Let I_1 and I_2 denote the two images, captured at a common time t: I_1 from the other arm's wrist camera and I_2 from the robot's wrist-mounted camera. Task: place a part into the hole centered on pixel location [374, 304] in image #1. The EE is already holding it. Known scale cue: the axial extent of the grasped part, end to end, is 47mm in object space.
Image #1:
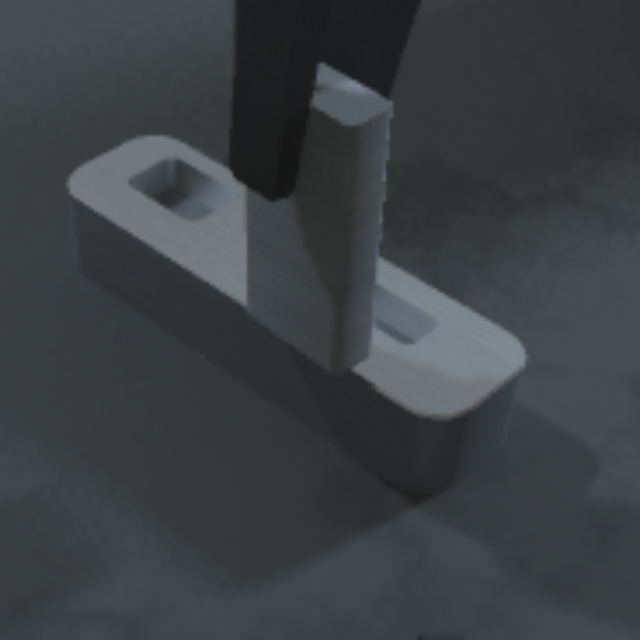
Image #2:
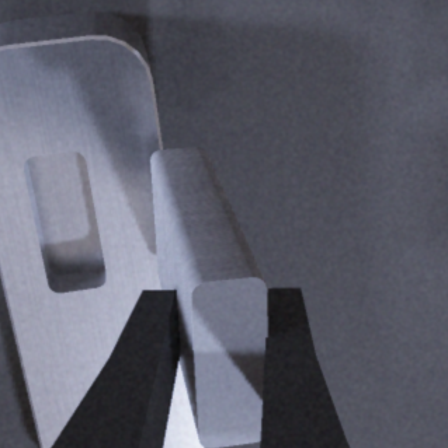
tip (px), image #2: (182, 217)
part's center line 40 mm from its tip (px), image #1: (314, 123)
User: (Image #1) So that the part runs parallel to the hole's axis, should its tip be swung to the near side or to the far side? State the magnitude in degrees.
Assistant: near side, 1.2°
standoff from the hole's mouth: 4.2 mm
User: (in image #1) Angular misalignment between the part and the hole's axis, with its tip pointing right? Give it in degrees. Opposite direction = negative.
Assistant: 2.5
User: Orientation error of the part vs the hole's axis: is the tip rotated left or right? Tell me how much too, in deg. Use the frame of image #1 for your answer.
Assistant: right, 2.5°
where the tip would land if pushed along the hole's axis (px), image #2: (180, 208)
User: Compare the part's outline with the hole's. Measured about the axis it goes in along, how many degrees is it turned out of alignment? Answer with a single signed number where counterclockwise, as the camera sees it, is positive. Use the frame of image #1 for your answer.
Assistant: -4.3 degrees
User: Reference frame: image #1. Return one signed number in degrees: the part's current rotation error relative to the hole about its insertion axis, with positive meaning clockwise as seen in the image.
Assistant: 4.3
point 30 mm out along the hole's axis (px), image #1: (394, 158)
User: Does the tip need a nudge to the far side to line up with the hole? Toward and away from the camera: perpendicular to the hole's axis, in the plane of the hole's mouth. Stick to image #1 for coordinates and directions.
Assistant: yes
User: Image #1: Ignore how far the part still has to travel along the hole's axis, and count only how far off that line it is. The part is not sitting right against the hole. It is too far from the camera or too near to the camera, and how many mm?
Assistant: Too near to the camera, by 14.9 mm.
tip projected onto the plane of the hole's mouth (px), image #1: (306, 350)
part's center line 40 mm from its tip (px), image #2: (223, 339)
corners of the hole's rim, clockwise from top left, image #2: (21, 158), (84, 149), (108, 286), (50, 295)
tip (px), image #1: (307, 331)
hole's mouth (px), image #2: (66, 224)
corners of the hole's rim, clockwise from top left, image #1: (307, 285), (341, 263), (442, 323), (408, 347)
